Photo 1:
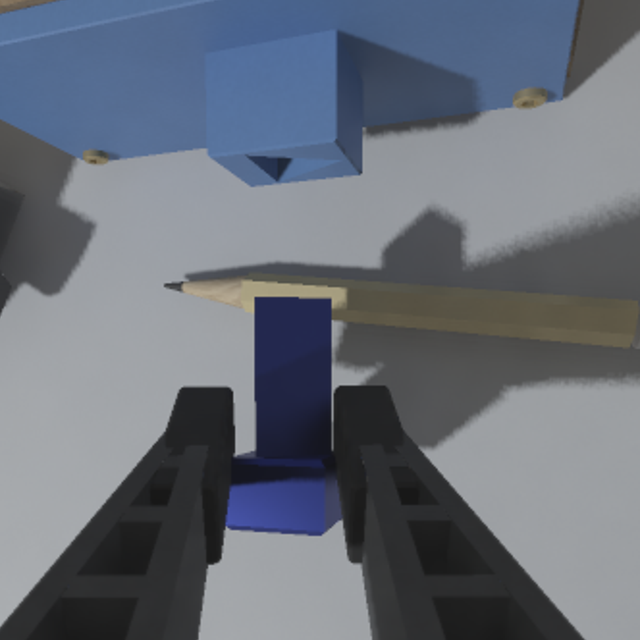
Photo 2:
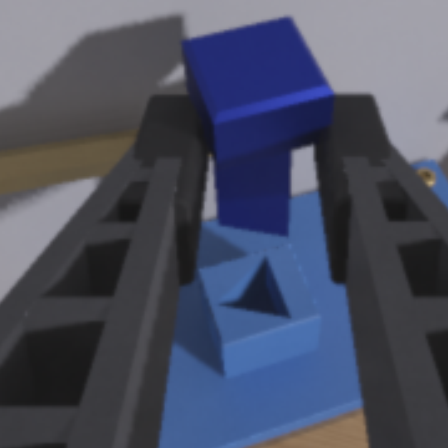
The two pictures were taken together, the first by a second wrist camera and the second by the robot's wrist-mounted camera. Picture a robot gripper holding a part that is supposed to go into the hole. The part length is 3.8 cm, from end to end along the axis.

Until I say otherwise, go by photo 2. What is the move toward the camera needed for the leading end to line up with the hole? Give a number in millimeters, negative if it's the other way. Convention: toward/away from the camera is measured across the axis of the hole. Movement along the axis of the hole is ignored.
5
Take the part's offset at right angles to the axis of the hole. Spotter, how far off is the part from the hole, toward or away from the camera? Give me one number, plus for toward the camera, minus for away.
-5 mm
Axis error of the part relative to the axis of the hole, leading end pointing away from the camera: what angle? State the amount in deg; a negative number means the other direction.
0
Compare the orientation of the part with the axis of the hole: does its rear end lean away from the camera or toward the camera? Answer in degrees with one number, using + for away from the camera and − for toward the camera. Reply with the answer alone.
0
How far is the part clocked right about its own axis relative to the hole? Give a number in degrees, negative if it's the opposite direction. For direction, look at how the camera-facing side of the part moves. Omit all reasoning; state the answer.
0
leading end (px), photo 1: (288, 299)
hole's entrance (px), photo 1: (288, 166)
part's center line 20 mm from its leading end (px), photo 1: (288, 418)
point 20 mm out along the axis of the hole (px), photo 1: (289, 294)
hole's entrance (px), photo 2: (257, 291)
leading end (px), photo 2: (257, 214)
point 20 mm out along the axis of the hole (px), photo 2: (256, 236)
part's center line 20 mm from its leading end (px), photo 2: (256, 143)
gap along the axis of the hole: 20 mm
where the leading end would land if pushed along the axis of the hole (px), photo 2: (258, 271)
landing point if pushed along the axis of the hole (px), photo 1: (287, 175)
